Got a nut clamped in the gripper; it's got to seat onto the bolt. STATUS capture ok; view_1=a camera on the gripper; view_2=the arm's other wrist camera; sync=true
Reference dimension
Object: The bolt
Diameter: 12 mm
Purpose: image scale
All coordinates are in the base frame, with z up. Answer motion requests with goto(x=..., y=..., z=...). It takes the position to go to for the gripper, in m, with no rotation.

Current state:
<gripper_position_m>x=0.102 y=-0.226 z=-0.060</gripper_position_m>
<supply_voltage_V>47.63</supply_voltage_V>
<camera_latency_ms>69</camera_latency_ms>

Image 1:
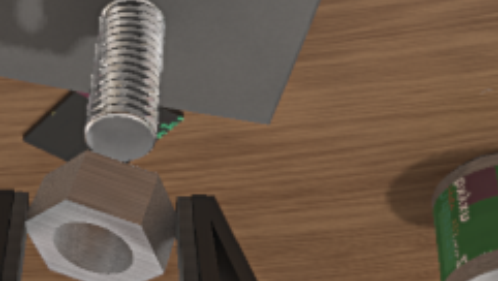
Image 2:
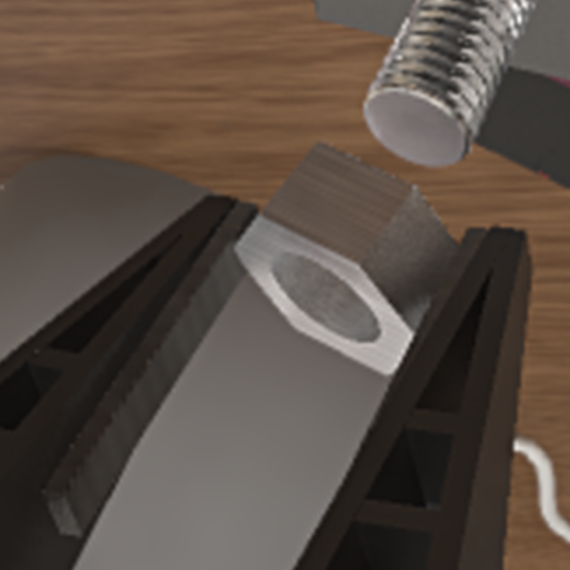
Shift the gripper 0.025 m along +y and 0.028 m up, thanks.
goto(x=0.102, y=-0.201, z=-0.032)
